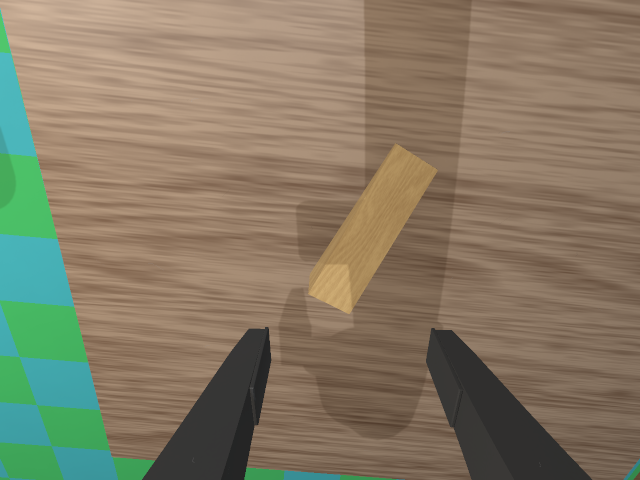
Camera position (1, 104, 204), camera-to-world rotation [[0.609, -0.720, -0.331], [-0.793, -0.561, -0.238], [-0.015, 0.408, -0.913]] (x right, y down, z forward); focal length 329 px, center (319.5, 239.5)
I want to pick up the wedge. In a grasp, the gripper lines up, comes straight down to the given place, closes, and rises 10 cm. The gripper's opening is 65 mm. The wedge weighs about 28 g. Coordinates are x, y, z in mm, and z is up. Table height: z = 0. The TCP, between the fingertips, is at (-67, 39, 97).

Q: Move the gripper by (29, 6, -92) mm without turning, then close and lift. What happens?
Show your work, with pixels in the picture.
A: Open fingertips: (309, 210) and (412, 210)
Their height above the table: 5 mm
Way in: a finger hits the wedge at (414, 208).
Answer: A finger hits the wedge on the way in.
